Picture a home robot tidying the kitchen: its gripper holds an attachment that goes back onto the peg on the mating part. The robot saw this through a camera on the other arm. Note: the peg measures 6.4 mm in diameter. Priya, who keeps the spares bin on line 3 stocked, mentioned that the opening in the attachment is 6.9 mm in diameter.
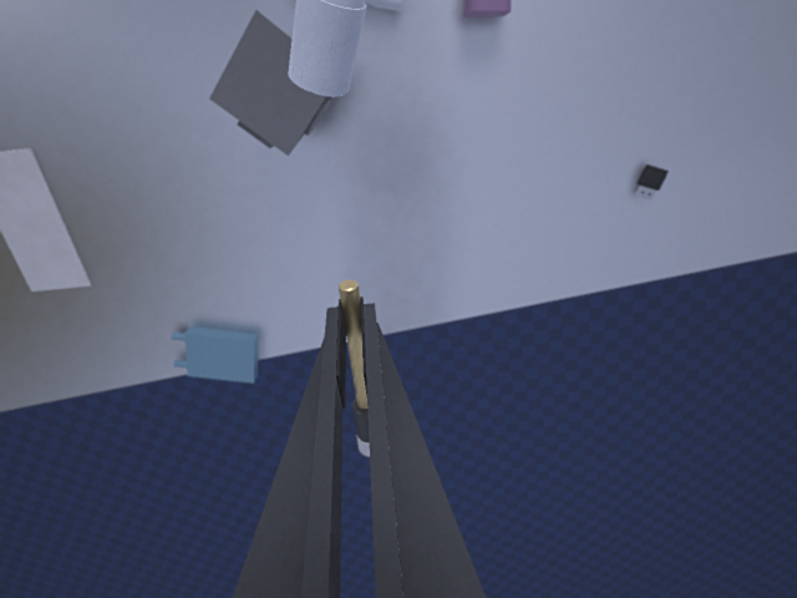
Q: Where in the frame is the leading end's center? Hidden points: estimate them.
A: (319, 82)

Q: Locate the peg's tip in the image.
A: (348, 284)

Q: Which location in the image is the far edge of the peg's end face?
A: (347, 279)

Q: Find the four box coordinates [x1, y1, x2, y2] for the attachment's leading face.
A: [288, 67, 348, 97]

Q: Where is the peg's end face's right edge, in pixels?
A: (356, 283)

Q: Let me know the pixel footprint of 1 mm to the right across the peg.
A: 3.2

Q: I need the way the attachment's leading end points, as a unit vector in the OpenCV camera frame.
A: [-0.30, 0.66, 0.69]

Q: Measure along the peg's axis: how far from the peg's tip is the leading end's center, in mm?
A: 57.6 mm

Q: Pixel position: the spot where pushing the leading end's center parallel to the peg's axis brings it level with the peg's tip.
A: (348, 281)

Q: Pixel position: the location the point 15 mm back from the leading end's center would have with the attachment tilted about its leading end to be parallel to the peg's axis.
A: (308, 9)

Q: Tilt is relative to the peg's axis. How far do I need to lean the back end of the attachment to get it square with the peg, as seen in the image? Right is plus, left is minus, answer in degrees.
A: -18°

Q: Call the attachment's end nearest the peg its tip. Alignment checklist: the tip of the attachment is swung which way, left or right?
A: left

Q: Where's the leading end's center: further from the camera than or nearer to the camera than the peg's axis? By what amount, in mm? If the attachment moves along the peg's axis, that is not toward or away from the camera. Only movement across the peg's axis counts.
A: Further, 1.9 mm

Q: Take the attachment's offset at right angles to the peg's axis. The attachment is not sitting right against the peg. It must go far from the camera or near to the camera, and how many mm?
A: Near to the camera, by 1.9 mm.

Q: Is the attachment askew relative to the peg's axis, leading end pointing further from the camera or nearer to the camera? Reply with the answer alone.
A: Further

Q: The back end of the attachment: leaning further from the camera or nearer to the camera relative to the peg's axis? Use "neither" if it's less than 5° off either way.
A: Nearer
